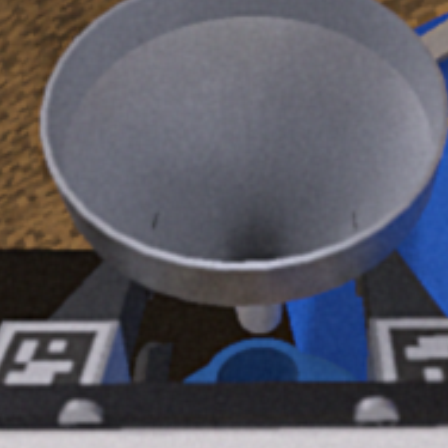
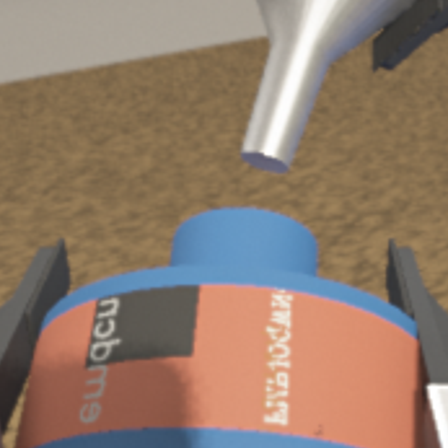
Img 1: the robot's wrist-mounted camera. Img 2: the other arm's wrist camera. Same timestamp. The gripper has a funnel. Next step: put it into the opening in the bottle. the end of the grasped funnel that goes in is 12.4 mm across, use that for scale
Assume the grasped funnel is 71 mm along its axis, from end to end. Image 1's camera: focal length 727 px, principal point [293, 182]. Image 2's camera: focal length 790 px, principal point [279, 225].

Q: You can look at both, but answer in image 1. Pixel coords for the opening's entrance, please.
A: [257, 375]
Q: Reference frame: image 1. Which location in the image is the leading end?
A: [259, 313]
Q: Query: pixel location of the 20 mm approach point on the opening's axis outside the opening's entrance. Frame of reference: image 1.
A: [249, 312]
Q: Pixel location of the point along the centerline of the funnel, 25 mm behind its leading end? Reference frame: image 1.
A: [256, 255]
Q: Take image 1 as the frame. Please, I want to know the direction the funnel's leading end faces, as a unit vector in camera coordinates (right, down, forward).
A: [-0.01, 0.61, 0.79]
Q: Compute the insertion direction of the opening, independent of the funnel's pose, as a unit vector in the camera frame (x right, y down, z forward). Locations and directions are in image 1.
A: [0.06, 0.86, 0.50]
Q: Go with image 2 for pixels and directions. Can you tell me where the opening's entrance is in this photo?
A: [245, 248]
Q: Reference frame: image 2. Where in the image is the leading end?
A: [264, 162]
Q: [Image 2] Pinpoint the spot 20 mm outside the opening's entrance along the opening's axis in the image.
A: [251, 161]
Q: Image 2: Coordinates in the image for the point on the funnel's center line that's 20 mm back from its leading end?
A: [294, 73]
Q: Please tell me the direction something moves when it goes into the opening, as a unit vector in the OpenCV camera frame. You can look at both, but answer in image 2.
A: [-0.04, 0.84, -0.54]
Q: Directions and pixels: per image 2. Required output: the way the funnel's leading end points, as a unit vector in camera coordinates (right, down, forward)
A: [-0.30, 0.92, -0.25]
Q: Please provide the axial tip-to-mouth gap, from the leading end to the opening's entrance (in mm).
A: 20.3 mm
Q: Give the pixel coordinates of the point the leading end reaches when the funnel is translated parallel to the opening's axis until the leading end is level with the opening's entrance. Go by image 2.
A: [258, 250]
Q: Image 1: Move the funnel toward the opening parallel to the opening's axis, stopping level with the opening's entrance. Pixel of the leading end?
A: [266, 377]
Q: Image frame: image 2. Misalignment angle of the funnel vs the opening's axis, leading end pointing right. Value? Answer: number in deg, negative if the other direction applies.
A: -14
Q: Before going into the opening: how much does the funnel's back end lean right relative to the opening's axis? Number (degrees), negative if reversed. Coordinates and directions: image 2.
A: 14
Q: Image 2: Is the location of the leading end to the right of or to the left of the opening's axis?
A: right
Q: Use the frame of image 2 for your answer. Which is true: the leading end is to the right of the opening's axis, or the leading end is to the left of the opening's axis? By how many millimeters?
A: right, 2.5 mm
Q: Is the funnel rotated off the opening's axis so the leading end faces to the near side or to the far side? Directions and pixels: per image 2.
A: far side
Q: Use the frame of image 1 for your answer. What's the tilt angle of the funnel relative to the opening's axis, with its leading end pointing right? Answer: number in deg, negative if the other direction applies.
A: -1
